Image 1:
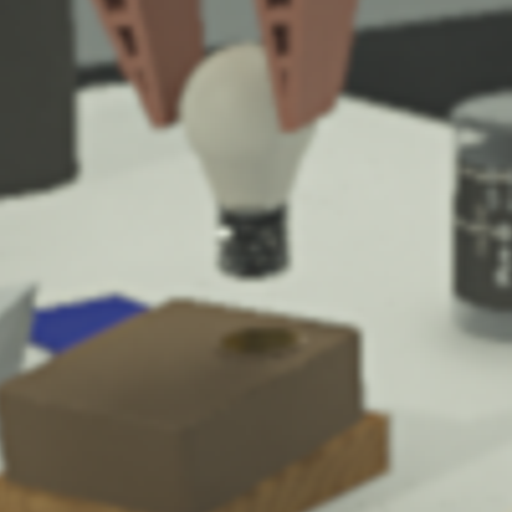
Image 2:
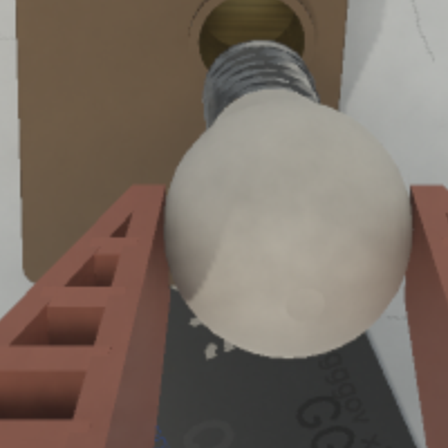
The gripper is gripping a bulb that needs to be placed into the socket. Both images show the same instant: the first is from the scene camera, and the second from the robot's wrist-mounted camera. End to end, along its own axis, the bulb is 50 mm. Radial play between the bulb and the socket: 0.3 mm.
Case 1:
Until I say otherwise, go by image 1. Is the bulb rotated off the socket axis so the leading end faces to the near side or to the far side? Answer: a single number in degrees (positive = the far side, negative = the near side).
2
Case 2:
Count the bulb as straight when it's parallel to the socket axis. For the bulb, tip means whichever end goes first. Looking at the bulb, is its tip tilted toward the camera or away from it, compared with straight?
away
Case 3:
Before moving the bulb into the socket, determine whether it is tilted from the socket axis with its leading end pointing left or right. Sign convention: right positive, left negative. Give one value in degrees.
-2
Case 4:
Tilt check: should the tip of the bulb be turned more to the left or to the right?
right
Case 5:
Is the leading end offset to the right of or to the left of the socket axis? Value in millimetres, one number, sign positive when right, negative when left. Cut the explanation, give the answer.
0
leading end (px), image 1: (254, 269)
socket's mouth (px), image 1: (258, 339)
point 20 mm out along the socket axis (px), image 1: (253, 254)
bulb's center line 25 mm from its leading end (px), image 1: (251, 161)
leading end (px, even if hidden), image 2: (257, 88)
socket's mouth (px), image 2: (252, 42)
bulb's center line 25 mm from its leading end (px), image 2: (277, 177)
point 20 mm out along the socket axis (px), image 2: (258, 99)
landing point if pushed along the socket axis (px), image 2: (252, 42)
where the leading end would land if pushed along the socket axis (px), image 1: (258, 339)
